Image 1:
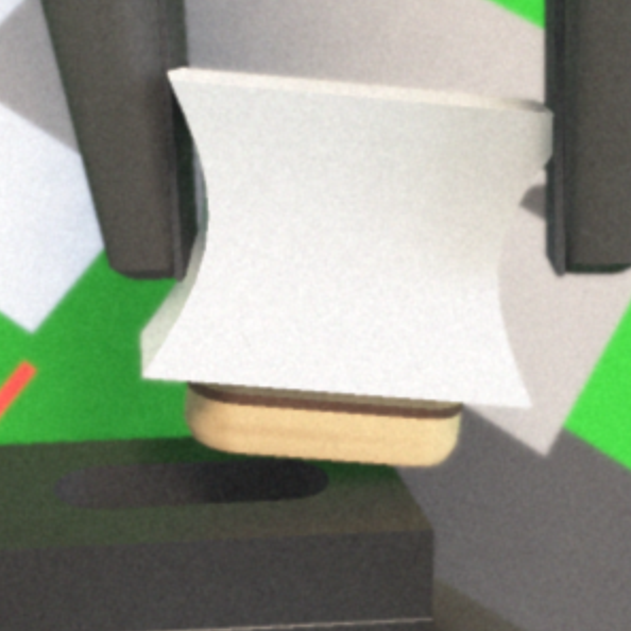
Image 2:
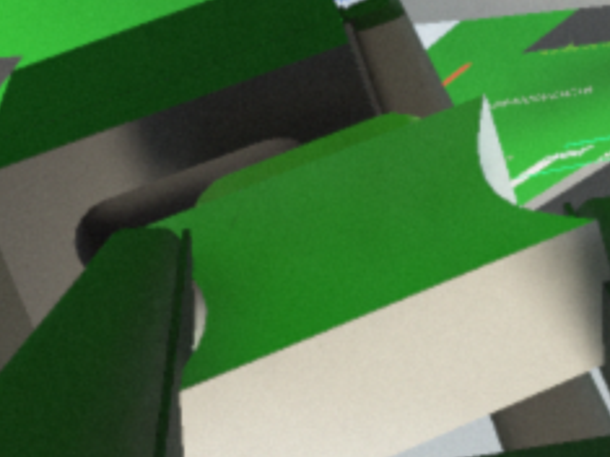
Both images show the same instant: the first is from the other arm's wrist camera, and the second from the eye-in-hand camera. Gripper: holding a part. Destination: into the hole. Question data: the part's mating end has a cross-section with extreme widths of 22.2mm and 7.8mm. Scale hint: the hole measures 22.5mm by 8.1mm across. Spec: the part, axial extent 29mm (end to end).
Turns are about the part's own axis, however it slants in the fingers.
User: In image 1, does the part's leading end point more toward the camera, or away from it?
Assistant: Away
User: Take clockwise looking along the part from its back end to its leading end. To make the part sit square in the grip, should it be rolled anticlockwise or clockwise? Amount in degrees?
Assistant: 15 degrees clockwise
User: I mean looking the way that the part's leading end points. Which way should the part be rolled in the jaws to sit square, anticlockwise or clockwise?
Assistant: Clockwise
